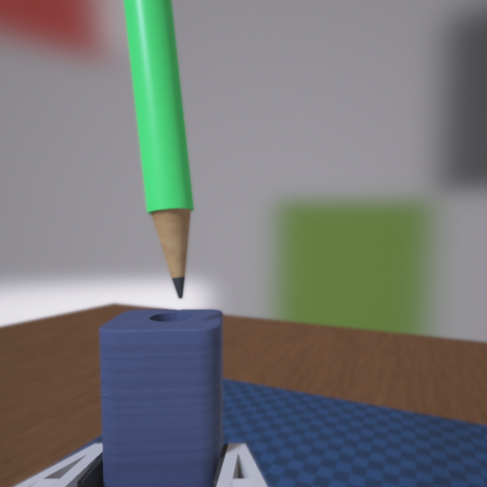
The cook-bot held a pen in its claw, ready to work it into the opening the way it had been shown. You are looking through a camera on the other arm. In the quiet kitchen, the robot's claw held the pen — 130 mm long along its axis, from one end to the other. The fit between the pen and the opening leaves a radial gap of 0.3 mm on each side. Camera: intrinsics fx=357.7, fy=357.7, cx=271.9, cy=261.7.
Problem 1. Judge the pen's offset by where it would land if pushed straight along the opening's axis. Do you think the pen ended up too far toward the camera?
Yes

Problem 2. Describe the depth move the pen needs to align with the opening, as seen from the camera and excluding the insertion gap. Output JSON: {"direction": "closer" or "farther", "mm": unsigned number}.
{"direction": "farther", "mm": 10.6}

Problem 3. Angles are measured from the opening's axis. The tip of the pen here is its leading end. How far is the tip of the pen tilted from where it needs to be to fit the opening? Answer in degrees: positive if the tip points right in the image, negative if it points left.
+5.4°

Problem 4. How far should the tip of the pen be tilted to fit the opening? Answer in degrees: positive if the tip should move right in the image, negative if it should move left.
-5.4°

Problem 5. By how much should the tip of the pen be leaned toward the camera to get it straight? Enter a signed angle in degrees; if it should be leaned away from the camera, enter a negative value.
-3.1°

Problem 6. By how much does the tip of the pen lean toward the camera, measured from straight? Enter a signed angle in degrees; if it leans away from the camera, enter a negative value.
3.1°
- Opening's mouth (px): [171, 316]
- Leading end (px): [180, 298]
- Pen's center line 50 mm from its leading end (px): [156, 79]
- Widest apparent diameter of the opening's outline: 43 px
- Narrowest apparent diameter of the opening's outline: 9 px
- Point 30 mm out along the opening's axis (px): [169, 200]
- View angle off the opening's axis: 78.1 degrees
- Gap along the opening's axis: 6.4 mm
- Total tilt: 6.3 degrees
